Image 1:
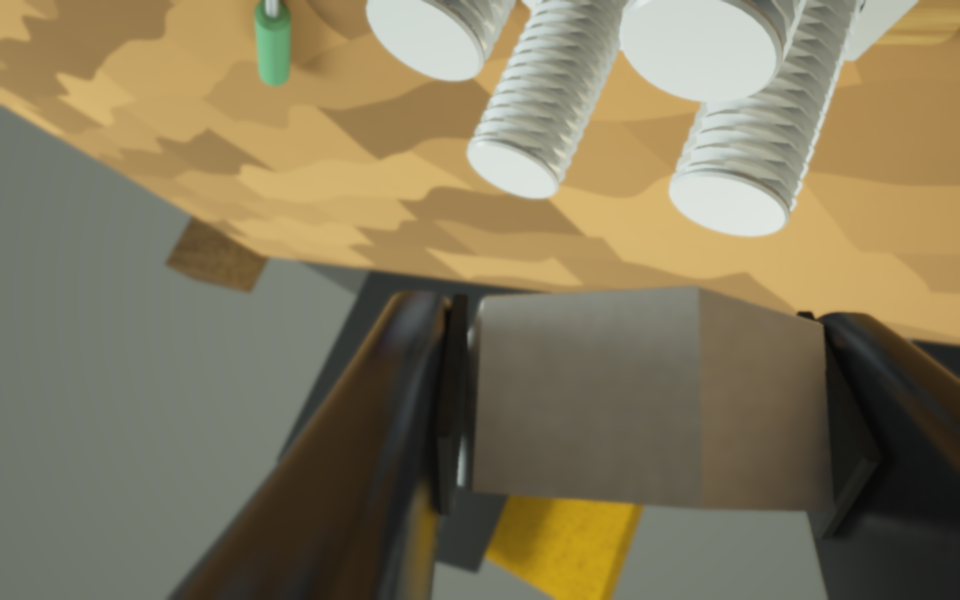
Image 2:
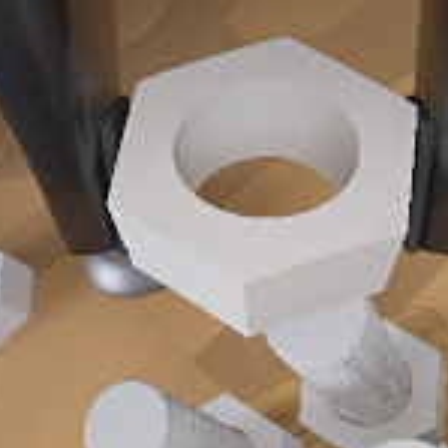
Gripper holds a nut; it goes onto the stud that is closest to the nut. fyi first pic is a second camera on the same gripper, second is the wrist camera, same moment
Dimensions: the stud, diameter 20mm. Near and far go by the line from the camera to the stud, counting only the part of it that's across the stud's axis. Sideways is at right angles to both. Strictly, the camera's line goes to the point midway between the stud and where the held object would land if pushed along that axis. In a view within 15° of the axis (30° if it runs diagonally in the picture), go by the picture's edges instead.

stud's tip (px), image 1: (695, 53)
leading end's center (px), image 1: (625, 328)
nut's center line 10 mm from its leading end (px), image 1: (625, 424)
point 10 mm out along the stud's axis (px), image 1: (667, 123)
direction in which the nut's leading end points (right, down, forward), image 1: [0.06, -0.97, 0.24]
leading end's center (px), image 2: (266, 215)
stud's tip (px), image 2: (314, 315)
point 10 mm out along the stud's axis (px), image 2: (297, 293)
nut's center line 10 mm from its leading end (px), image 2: (266, 177)
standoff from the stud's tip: 34.8 mm
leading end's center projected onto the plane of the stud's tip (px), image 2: (336, 310)
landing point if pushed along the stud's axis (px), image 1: (727, 61)
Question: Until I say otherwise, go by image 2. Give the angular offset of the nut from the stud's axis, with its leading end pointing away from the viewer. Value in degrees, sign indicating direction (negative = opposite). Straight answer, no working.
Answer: +11.8
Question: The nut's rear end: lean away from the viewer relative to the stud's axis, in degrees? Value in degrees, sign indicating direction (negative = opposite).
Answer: -11.8
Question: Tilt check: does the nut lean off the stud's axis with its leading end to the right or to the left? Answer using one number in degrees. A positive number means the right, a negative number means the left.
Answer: -16.3
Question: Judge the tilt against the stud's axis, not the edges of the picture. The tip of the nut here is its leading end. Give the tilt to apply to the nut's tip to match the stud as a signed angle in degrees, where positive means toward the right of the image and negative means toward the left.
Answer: +16.3°
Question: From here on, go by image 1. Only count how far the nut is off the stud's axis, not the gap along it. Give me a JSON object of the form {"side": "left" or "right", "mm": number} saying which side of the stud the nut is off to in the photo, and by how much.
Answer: {"side": "right", "mm": 3.8}
